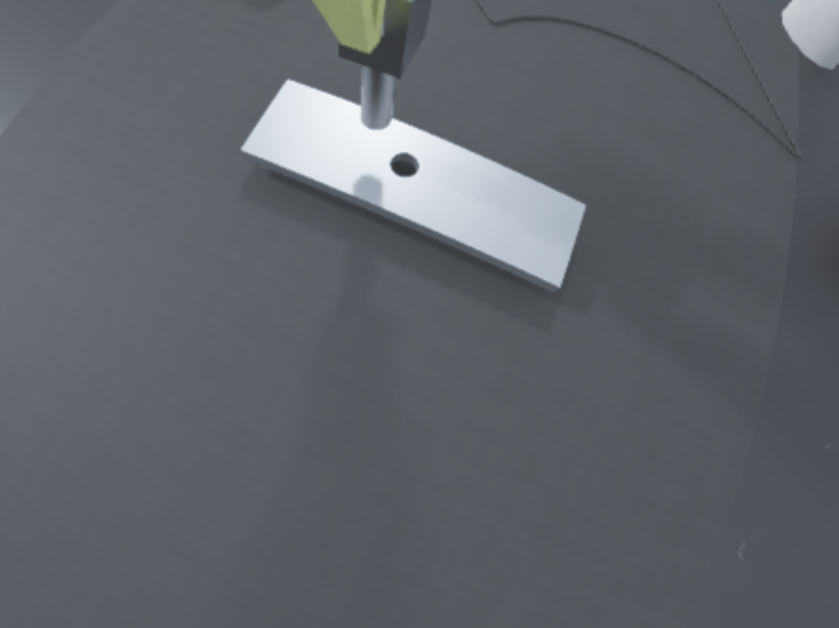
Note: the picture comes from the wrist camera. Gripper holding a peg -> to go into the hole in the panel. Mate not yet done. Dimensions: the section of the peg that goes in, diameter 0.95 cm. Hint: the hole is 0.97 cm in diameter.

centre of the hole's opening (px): (404, 164)
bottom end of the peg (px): (376, 117)
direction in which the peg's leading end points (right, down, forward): [-0.08, 0.25, 0.96]
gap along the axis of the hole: 17.6 mm
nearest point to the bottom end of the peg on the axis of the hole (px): (411, 135)
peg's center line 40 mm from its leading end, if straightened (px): (387, 24)

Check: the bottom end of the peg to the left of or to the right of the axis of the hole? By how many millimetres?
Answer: left, 11.1 mm

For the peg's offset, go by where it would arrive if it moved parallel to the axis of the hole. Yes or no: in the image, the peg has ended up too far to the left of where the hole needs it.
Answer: Yes

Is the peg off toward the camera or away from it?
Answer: away
